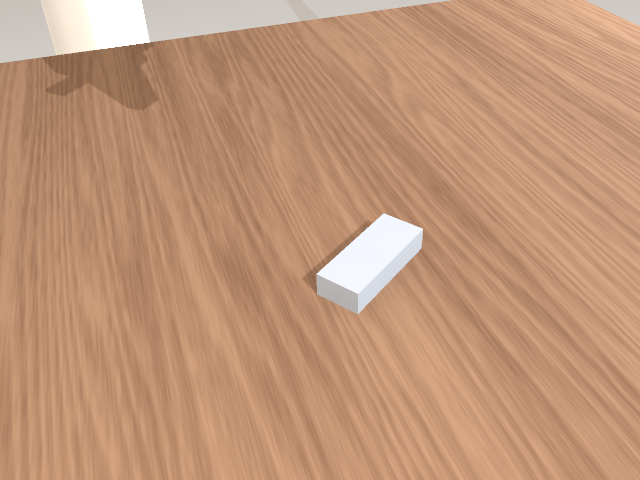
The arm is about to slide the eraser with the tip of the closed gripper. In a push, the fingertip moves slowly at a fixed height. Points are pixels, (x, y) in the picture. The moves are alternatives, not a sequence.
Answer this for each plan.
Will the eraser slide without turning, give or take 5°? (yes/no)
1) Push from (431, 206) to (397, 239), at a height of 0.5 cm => yes
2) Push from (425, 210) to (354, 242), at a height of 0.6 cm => no
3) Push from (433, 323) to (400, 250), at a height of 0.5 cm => no
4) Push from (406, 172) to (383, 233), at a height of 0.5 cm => yes
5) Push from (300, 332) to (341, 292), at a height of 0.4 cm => yes
